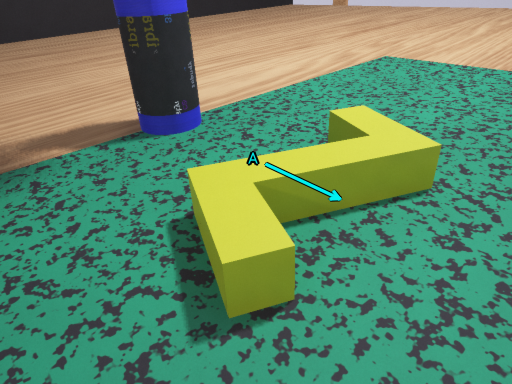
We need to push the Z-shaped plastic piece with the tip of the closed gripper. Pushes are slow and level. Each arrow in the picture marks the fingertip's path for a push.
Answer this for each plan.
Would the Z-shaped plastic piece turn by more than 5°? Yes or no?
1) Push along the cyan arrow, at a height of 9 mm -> Yes
